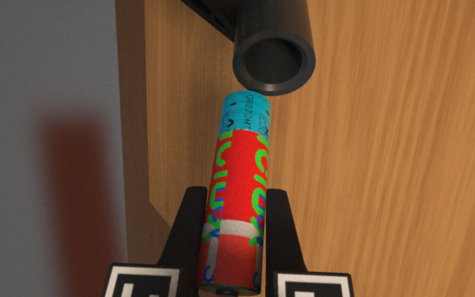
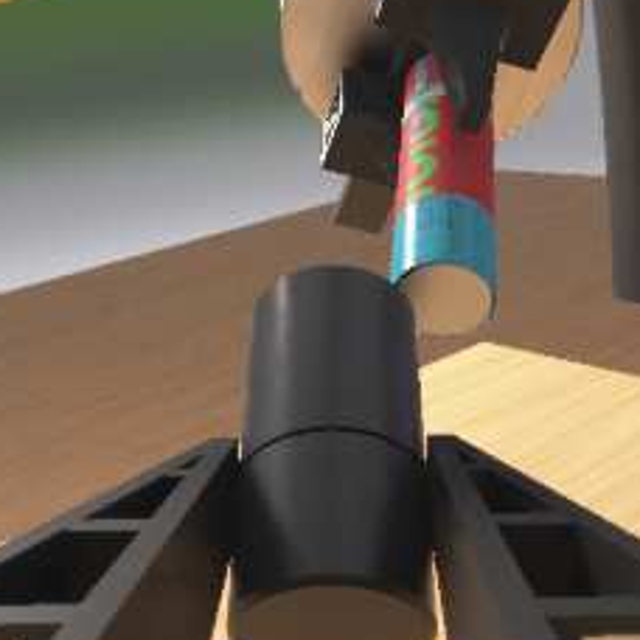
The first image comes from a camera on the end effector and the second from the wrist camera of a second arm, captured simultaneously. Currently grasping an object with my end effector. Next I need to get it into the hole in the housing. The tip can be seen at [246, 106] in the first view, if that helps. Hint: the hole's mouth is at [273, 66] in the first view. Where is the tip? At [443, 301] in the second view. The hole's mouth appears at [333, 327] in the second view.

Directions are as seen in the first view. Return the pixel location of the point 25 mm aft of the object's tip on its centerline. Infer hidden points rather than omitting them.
[240, 163]

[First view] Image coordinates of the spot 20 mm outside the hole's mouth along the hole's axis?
[274, 109]

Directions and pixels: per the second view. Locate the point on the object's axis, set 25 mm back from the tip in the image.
[445, 207]

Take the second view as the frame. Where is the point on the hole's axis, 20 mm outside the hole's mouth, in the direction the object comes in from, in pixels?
[334, 251]

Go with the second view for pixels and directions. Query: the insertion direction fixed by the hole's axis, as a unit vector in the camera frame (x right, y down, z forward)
[0.00, 0.72, -0.69]

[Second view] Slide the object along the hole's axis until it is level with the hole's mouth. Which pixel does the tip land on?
[444, 312]

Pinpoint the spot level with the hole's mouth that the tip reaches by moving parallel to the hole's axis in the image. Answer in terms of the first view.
[246, 100]

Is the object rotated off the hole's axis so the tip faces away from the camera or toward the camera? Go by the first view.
Toward

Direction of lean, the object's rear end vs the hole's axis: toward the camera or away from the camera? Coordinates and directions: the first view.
Away

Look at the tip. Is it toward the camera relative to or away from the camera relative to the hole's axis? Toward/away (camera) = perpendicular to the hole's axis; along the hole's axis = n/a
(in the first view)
Away

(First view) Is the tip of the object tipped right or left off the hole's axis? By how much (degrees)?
Right, 3 degrees

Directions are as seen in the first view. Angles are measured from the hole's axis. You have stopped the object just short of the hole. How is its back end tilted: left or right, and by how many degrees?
Left, 3°
